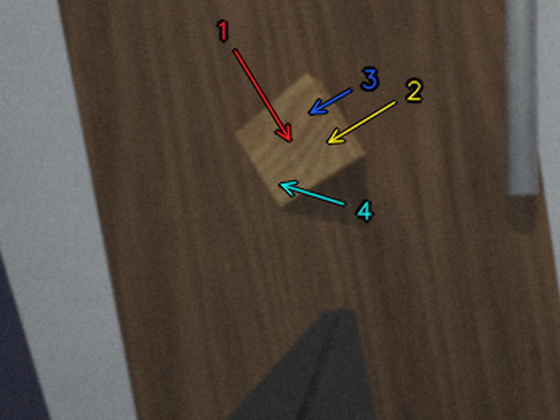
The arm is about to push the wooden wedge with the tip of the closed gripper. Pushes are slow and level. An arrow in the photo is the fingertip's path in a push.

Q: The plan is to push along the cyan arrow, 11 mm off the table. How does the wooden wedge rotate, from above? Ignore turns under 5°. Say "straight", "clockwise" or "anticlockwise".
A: clockwise
